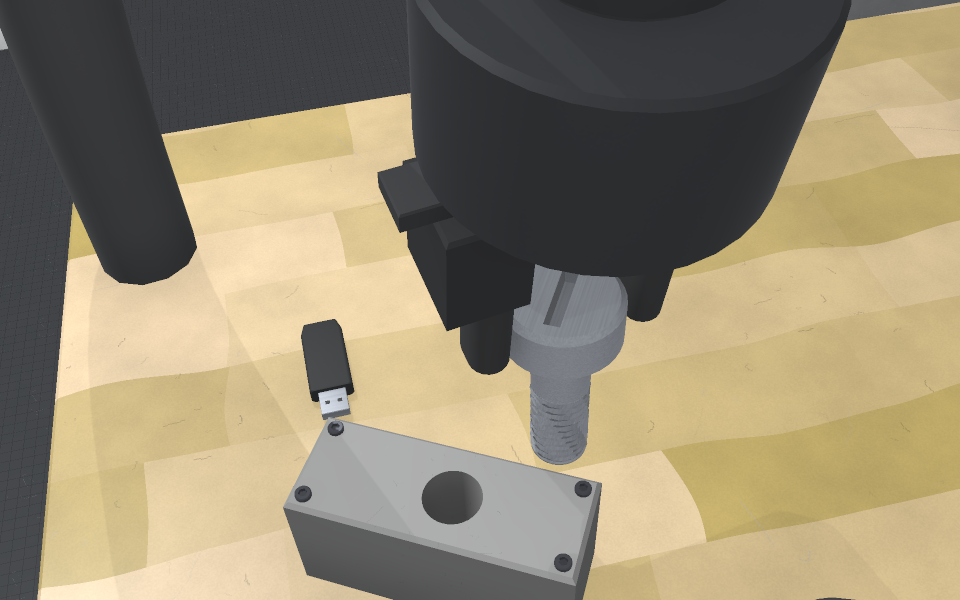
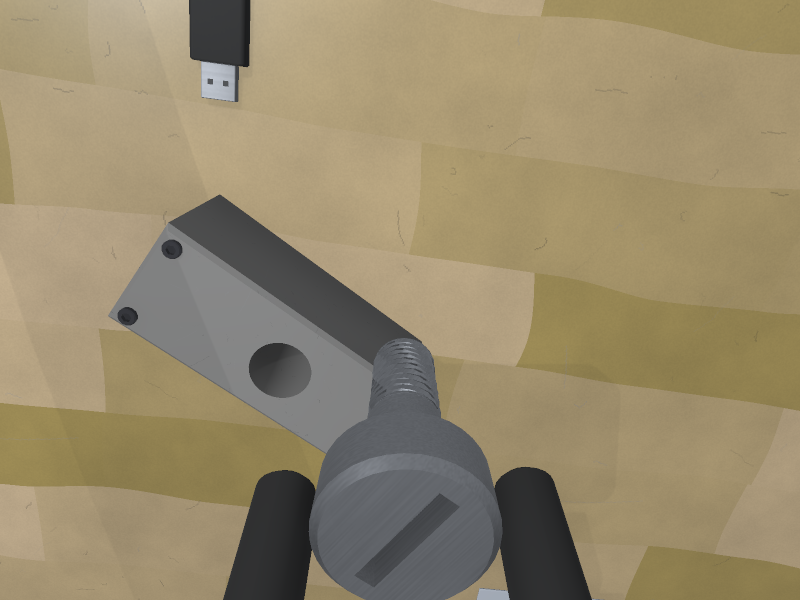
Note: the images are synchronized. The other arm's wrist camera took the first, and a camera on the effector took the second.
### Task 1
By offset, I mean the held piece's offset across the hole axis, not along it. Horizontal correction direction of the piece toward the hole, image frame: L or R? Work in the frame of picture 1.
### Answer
L
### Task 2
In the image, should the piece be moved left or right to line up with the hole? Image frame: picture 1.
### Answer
Left
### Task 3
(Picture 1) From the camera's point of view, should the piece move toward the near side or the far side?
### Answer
Toward the near side.
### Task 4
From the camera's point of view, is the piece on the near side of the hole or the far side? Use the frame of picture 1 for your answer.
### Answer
The far side.
